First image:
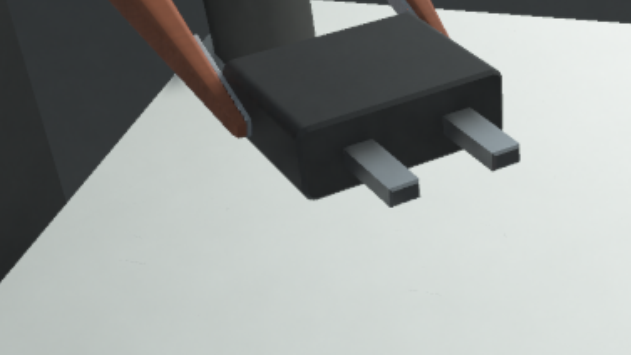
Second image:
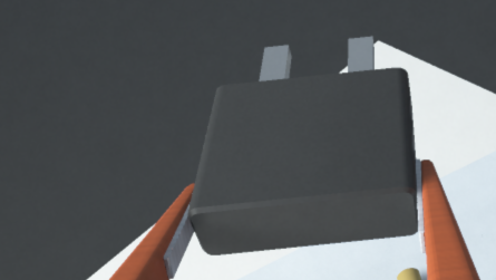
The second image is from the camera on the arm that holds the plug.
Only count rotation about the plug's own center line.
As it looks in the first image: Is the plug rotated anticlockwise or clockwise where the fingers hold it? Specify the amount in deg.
0°
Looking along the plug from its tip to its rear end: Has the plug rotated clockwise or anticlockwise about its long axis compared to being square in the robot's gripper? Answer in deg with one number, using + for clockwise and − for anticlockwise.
0
